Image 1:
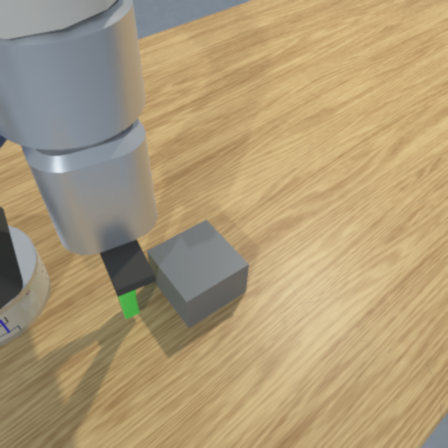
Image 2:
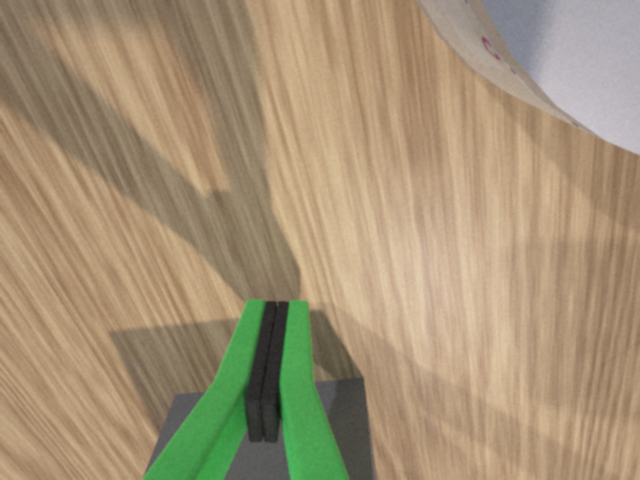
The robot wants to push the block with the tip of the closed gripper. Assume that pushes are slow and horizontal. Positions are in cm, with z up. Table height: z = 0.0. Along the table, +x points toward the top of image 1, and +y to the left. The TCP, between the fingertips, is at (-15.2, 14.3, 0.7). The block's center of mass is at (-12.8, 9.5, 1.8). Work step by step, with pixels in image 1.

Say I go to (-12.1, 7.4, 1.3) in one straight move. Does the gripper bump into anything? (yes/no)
Path of the gripper's tip: (129, 308) to (226, 267)
Height above the table: 0.7 cm to 1.3 cm
After 2.2 cm, a finger hits the block at (157, 263).
Answer: yes
